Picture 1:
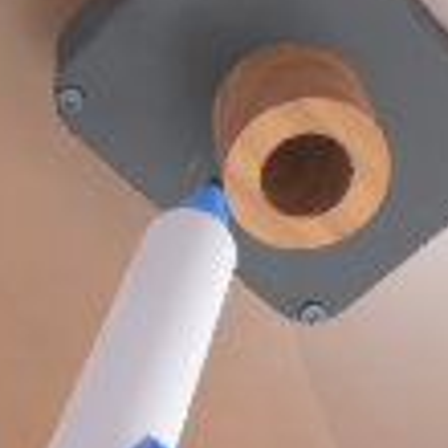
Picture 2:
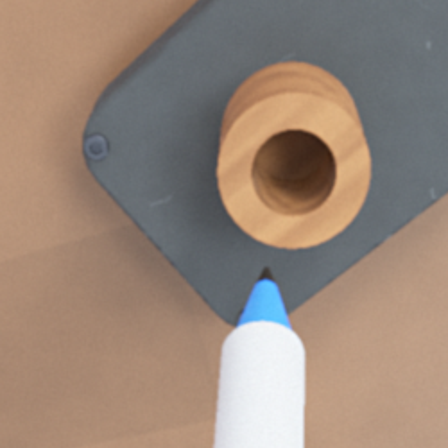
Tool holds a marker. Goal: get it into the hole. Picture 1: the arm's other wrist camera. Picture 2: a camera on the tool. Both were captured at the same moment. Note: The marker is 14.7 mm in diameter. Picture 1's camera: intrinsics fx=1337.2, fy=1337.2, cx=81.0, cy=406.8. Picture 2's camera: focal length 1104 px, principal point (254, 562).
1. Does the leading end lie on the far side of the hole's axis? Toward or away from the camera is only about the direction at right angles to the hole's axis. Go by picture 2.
Yes

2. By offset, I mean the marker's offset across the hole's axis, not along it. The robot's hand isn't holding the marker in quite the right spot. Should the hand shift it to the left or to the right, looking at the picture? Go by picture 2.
It should shift it to the right.

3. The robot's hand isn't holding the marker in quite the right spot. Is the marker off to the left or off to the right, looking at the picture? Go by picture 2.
It's off to the left.

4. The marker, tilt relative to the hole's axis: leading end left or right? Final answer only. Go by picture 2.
Right

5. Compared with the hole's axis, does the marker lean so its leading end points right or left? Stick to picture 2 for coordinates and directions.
Right

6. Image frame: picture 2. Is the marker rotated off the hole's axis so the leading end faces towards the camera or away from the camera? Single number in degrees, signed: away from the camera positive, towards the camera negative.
-13.9

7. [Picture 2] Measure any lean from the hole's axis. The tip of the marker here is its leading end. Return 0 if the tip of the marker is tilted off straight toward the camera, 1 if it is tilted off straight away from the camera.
0
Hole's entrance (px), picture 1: (306, 176)
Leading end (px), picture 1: (216, 179)
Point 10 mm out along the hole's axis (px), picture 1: (314, 202)
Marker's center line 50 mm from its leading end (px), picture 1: (157, 332)
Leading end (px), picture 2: (266, 270)
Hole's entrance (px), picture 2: (294, 173)
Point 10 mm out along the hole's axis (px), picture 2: (295, 189)
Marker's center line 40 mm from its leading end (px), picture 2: (260, 409)
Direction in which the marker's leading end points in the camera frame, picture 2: [0.03, -0.76, 0.64]
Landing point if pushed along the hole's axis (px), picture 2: (266, 255)
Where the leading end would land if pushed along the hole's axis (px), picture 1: (212, 159)

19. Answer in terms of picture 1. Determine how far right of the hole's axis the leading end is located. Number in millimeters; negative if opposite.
-15

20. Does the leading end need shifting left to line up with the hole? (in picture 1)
No
